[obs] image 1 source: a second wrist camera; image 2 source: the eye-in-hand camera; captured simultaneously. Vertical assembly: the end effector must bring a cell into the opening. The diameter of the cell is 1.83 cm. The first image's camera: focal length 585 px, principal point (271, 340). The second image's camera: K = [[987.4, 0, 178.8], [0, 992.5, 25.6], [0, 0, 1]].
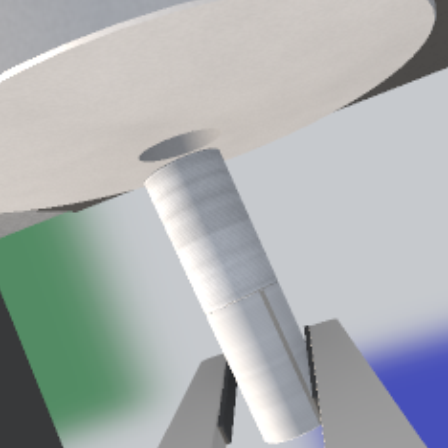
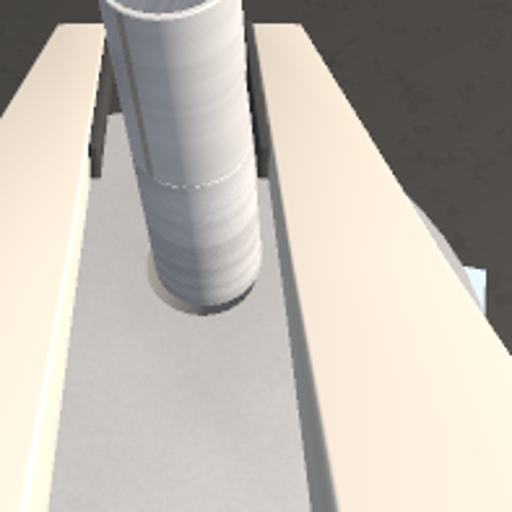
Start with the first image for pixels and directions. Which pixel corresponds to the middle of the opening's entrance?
(180, 145)
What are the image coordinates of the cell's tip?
(181, 166)
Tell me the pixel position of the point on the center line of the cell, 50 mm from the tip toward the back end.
(274, 367)
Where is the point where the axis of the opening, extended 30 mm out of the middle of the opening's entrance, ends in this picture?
(224, 273)
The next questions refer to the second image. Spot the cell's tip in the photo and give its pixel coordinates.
(208, 258)
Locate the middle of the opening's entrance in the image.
(201, 265)
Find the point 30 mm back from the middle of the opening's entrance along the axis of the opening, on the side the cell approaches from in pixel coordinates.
(204, 155)
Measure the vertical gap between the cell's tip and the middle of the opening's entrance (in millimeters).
4.5 mm
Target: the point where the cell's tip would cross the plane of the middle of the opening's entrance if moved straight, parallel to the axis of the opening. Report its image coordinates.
(207, 273)
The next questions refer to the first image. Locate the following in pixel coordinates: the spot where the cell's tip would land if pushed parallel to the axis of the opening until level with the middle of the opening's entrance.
(174, 146)
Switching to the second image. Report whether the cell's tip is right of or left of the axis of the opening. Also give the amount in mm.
right, 1.1 mm
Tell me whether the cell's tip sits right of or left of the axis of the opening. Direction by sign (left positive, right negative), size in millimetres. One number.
-1.1
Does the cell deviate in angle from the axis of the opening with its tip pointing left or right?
right
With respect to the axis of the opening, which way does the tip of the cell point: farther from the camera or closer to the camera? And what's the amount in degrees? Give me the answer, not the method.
farther, 1 deg
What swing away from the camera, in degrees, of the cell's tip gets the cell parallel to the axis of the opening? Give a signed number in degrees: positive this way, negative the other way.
-1
